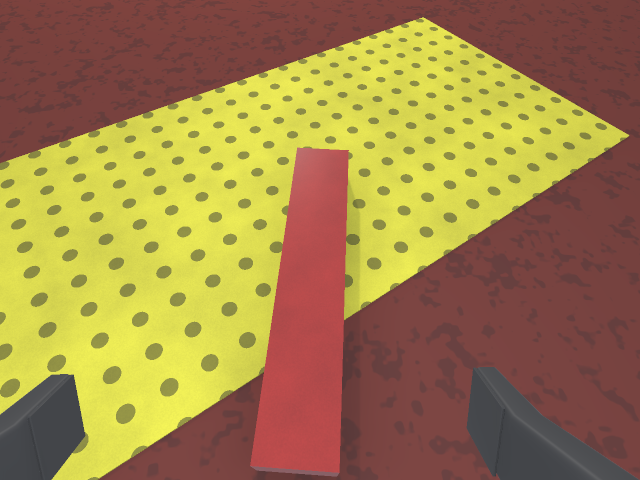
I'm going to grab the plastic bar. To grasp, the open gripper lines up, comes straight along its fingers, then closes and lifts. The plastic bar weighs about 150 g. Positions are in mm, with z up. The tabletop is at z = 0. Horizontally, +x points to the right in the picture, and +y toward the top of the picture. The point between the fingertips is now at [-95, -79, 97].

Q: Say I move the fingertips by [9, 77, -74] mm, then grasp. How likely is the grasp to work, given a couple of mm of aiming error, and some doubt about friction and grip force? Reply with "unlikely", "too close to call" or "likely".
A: likely
